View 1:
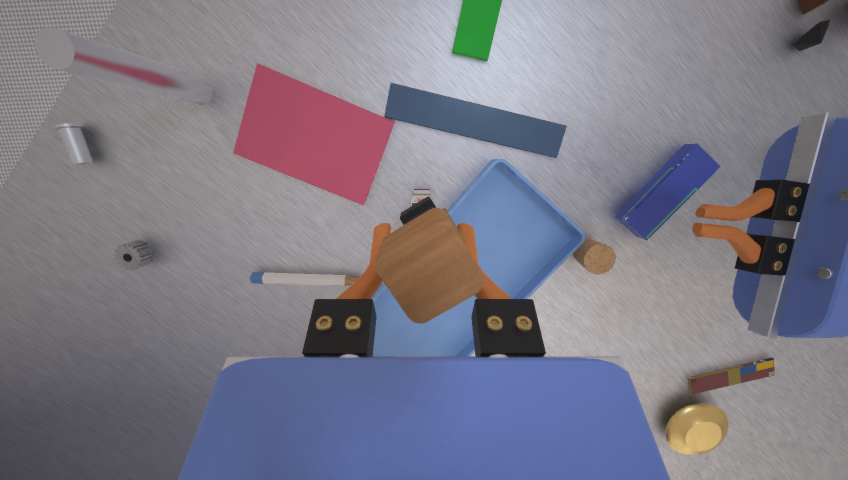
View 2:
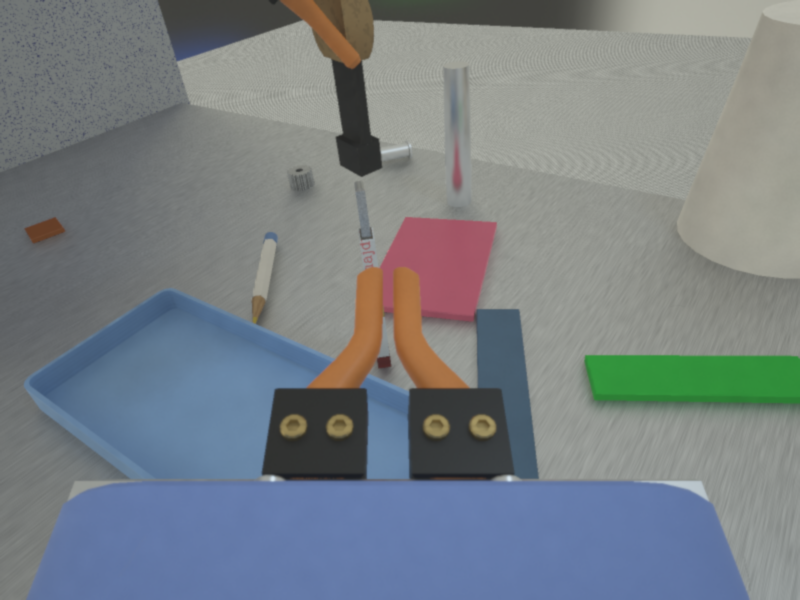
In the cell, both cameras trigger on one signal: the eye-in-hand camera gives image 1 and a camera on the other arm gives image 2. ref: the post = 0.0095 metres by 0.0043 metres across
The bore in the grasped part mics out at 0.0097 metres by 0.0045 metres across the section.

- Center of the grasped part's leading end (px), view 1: [420, 214]
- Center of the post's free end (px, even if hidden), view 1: [420, 215]
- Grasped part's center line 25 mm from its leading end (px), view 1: [422, 224]
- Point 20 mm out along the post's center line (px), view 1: [420, 222]
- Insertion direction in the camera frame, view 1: [0.00, -0.24, 0.97]
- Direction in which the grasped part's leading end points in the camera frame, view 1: [-0.04, -0.24, 0.97]
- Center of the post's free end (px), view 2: [359, 184]
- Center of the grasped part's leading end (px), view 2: [361, 166]
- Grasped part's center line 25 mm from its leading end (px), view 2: [353, 110]
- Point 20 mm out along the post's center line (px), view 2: [353, 141]
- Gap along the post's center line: 8.1 mm
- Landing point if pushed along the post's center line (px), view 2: [363, 183]
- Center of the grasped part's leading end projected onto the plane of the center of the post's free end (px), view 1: [420, 211]
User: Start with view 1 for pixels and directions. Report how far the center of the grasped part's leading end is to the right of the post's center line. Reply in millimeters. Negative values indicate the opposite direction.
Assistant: 0.0
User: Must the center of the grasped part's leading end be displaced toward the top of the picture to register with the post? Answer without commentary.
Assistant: No
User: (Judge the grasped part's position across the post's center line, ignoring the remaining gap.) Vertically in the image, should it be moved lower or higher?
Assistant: Lower
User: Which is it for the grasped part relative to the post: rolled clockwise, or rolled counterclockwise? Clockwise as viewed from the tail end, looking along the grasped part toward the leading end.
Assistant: Counterclockwise
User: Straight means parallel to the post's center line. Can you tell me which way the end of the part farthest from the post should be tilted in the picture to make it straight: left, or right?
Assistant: Left
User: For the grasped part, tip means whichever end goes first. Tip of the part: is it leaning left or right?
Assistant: Left.
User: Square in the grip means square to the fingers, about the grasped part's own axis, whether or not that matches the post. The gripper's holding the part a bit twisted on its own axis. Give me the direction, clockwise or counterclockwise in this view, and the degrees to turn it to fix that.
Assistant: Clockwise, 31°
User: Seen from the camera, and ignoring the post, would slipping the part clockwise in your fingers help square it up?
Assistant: Yes
